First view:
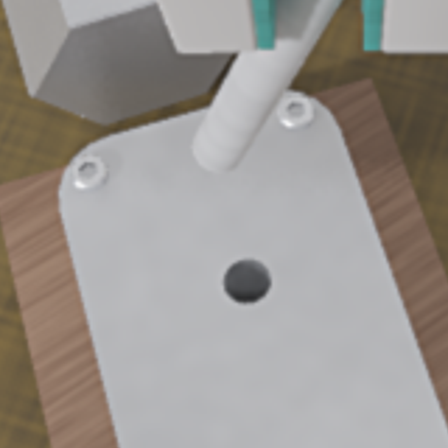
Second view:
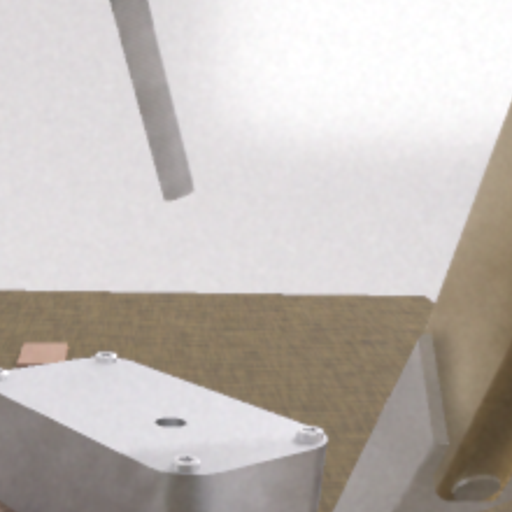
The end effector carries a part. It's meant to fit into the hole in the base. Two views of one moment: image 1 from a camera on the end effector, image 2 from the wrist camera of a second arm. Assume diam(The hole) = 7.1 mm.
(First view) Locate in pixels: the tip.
(218, 149)
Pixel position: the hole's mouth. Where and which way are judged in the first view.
(247, 281)
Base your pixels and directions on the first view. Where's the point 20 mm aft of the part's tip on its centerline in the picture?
(265, 68)
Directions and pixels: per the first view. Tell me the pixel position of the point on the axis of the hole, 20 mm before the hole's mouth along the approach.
(235, 225)
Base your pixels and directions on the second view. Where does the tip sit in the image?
(179, 194)
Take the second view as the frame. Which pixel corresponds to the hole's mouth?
(170, 422)
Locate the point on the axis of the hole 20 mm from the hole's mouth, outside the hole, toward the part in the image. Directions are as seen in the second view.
(174, 325)
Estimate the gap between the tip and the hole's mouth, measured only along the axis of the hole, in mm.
43.7 mm
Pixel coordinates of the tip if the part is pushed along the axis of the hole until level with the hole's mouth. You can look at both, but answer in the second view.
(170, 421)
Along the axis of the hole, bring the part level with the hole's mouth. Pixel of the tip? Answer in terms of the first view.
(246, 285)
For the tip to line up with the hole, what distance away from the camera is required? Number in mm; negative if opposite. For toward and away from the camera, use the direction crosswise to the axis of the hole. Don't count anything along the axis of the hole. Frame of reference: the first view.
0.6
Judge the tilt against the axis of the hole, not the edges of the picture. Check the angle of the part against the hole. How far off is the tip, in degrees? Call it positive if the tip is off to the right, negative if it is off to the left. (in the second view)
+19°
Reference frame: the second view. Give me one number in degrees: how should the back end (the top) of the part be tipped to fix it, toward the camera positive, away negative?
-8°
